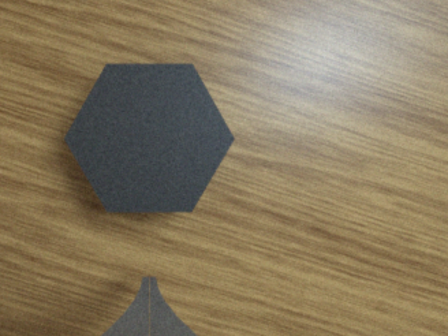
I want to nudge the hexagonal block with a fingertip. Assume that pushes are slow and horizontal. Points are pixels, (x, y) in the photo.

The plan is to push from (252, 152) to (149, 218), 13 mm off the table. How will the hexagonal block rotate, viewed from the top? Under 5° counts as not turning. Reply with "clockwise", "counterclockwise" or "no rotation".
clockwise

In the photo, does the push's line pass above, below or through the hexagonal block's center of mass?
Below it

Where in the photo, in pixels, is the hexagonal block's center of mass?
(149, 140)

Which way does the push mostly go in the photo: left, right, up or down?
left
